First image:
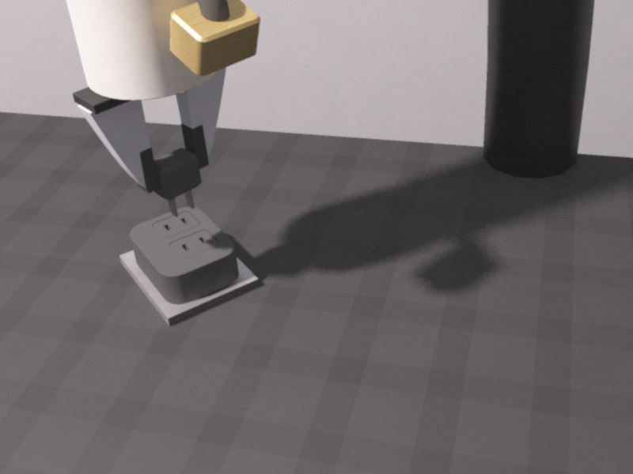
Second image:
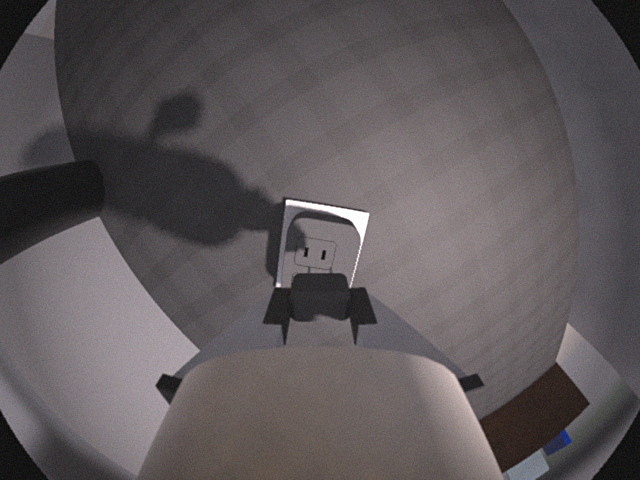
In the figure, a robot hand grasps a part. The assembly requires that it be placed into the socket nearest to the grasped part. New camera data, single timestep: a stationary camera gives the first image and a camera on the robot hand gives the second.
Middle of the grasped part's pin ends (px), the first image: [182, 211]
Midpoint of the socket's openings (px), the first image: [194, 243]
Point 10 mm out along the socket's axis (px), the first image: [191, 231]
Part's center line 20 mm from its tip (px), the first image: [177, 184]
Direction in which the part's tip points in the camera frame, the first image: [0.07, 0.81, 0.59]
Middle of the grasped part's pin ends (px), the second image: [320, 271]
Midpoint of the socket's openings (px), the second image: [314, 253]
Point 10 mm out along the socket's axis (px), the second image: [314, 259]
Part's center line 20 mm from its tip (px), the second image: [320, 288]
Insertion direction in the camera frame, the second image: [0.00, -0.32, 0.95]
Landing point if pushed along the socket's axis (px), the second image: [320, 253]
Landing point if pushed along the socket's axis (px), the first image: [189, 246]
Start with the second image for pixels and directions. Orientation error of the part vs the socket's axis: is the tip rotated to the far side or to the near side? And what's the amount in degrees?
0°
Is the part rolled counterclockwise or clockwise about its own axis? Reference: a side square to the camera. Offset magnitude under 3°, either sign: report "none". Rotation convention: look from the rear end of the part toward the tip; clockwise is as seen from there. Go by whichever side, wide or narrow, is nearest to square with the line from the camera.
none
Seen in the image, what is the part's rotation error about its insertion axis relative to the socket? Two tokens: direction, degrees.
anticlockwise 10
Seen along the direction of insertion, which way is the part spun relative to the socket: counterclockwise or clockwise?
It's spun counterclockwise.
